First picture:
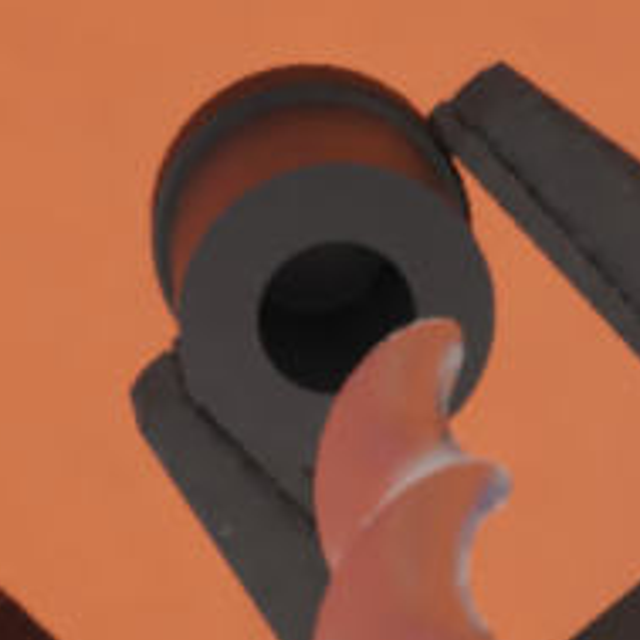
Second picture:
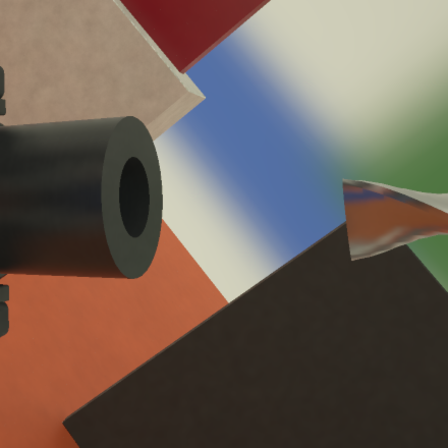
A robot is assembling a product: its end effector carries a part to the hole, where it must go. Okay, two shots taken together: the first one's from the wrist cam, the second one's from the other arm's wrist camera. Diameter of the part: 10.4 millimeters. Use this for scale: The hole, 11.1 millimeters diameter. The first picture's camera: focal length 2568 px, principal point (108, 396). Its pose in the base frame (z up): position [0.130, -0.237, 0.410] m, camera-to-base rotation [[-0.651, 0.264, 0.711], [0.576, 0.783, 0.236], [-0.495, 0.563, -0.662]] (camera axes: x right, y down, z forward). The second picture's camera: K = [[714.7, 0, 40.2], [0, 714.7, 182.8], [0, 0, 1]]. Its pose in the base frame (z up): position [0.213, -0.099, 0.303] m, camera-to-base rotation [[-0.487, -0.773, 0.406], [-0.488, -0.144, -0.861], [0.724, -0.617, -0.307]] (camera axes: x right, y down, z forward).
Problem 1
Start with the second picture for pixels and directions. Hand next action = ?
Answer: Swing the part's back end 4° down in the image and 3° towards the camera, pivoting on its leading end. Shift the part 3.2 mm up in the image and 0.9 mm towards the camera. Then slide it straight in.
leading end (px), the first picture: (405, 391)
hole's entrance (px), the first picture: (336, 318)
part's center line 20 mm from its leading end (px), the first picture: (414, 504)
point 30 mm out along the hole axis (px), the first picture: (378, 453)
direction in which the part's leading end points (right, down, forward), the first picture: [0.09, -0.30, 0.95]
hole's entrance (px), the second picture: (135, 197)
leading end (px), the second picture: (347, 220)
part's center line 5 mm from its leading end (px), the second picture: (393, 217)
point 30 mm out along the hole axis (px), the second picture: (376, 192)
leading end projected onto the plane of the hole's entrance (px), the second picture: (137, 220)
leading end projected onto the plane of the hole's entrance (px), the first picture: (364, 279)
